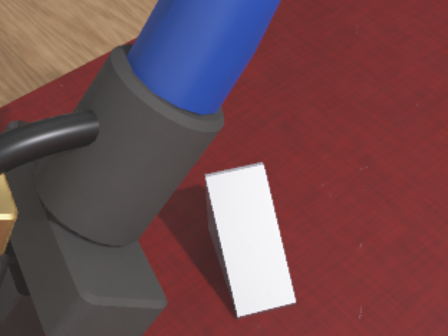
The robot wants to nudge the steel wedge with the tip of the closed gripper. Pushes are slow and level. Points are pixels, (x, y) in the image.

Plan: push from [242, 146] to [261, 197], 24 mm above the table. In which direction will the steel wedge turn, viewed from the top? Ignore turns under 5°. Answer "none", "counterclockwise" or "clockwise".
clockwise

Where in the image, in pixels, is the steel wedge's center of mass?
[245, 234]

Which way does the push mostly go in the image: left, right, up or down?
down
